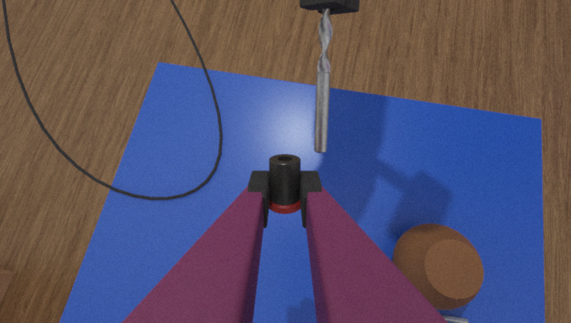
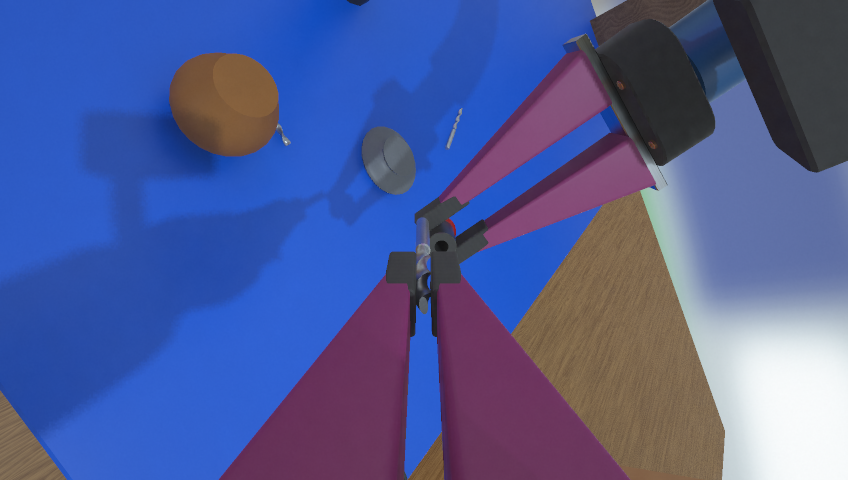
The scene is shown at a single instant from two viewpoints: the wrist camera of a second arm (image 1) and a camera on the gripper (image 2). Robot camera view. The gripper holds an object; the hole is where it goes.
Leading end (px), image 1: x=320, y=151

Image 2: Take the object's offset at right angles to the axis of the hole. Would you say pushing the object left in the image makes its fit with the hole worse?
Yes
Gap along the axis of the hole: 4 mm
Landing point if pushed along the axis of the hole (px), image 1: x=319, y=159

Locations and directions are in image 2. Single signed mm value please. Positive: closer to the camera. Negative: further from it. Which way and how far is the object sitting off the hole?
15

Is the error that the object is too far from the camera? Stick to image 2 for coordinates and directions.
No

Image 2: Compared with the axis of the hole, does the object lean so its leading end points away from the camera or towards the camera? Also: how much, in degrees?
0.0 degrees
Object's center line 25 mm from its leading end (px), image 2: x=422, y=240
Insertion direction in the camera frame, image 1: [0.00, 0.95, 0.32]
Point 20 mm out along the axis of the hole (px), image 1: x=284, y=119
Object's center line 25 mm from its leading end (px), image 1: x=322, y=101
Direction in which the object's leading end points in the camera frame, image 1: [0.00, 0.94, 0.33]
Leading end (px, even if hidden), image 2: x=422, y=223
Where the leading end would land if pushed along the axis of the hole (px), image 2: x=422, y=220
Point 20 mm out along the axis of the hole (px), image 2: x=443, y=261
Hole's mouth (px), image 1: x=284, y=158
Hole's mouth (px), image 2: x=441, y=246
